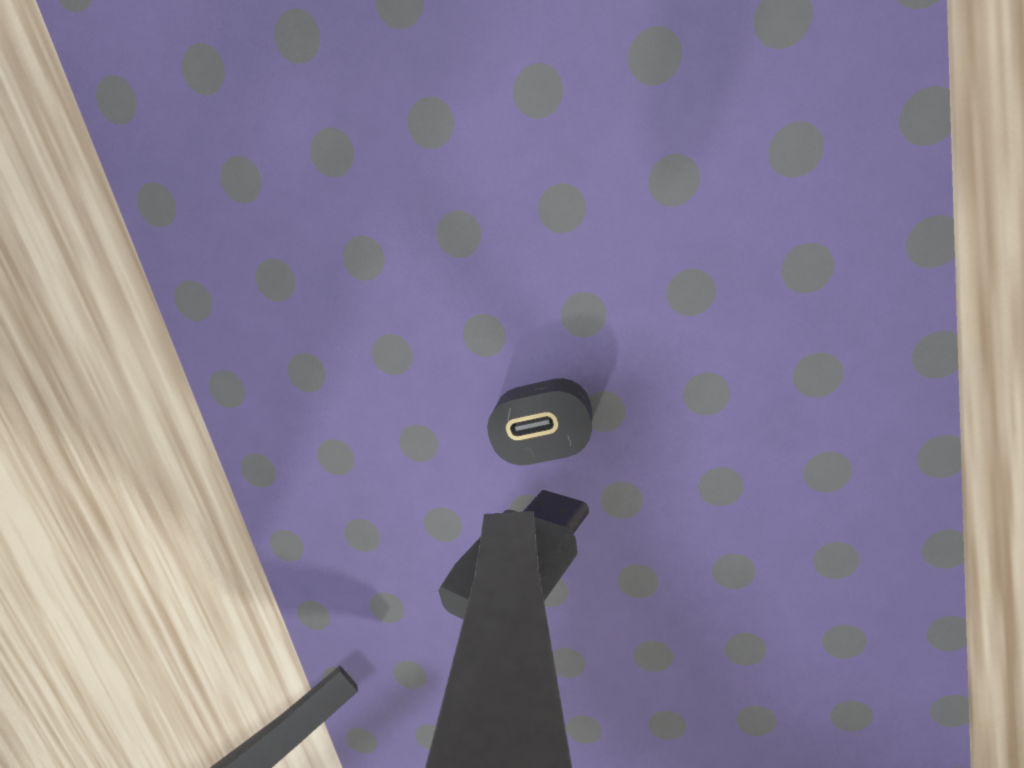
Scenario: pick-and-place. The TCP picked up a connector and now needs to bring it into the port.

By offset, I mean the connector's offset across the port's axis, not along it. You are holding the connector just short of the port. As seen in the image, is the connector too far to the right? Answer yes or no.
Yes
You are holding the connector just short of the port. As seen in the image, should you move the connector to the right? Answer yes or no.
No
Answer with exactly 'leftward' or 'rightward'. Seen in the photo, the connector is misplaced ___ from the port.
rightward
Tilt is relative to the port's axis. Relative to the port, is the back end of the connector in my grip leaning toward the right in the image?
No
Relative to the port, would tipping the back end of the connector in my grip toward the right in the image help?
Yes
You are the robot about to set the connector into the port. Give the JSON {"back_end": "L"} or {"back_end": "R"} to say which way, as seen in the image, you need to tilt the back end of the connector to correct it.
{"back_end": "R"}
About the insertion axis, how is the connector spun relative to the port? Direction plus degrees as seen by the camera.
CW 12°
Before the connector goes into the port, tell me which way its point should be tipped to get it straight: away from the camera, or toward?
Away
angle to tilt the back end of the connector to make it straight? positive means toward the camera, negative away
+18°
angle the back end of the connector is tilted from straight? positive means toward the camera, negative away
-18°
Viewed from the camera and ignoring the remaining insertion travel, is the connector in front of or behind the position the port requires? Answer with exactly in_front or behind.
behind
